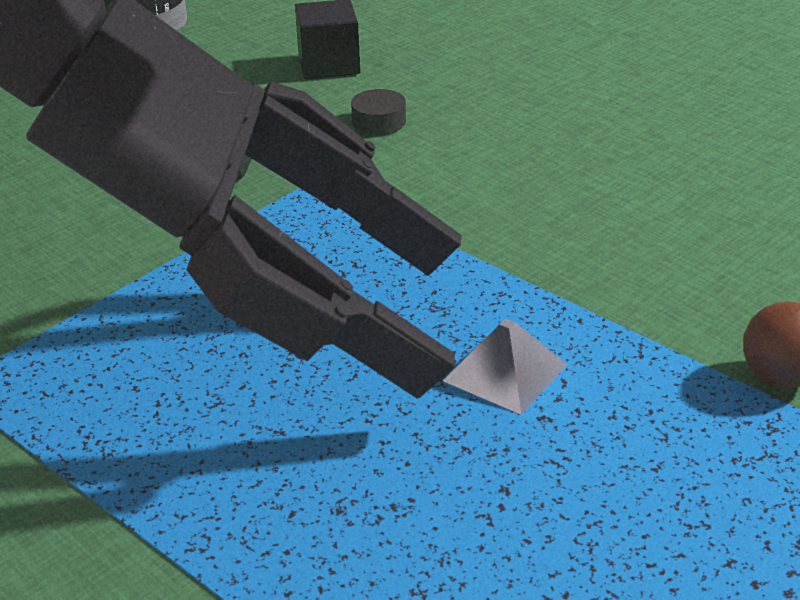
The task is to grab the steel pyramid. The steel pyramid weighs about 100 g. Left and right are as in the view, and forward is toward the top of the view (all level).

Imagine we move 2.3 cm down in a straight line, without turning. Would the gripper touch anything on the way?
Yes.
